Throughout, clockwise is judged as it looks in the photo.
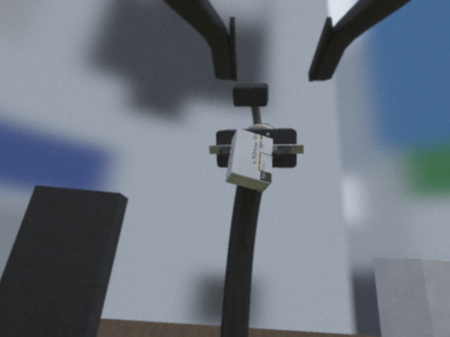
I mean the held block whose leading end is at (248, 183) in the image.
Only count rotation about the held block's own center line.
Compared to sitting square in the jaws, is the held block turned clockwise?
Yes
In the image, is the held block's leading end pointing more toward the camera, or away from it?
Toward
